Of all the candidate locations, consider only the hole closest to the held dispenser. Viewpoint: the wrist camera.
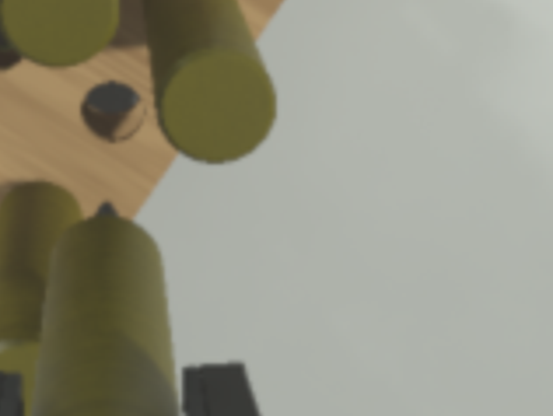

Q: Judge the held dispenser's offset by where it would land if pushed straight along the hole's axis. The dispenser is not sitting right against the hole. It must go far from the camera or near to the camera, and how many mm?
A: Near to the camera, by 7.5 mm.
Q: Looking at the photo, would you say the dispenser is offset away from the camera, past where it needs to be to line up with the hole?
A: Yes
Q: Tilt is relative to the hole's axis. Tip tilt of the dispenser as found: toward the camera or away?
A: As found, the tip is tilted 4° away from the camera.
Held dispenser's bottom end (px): [106, 207]
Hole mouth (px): [112, 111]
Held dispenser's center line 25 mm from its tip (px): [106, 257]
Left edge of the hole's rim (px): [80, 112]
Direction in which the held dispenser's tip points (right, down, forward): [0.00, -0.16, 0.99]
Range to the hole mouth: 26.5 cm
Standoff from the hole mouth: 31.2 mm
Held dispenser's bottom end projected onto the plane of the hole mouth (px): [106, 147]
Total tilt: 4°
